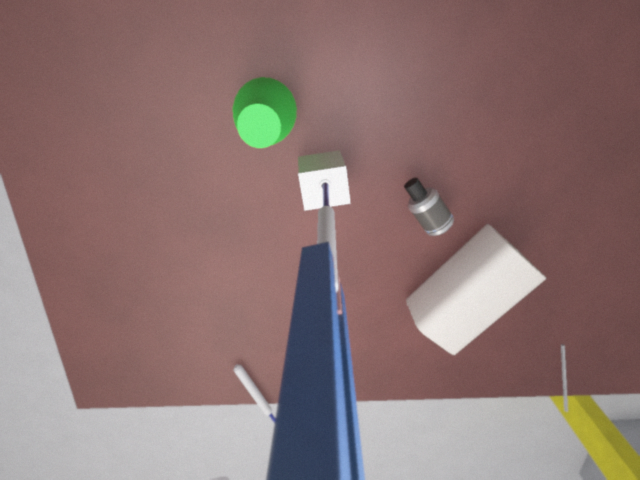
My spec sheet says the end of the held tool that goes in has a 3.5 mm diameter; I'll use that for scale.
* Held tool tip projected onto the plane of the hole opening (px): (323, 171)
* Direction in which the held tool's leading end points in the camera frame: [0.00, -0.49, 0.87]
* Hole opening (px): (325, 186)

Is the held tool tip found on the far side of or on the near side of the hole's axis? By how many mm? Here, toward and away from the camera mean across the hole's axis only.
Near side, 9 mm
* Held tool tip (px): (325, 182)

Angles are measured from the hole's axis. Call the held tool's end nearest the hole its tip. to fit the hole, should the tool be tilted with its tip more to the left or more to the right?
left

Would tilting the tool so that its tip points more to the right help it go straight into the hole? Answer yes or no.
no
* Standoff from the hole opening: 19 mm

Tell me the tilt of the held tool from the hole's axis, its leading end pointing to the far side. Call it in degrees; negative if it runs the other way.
-2.4
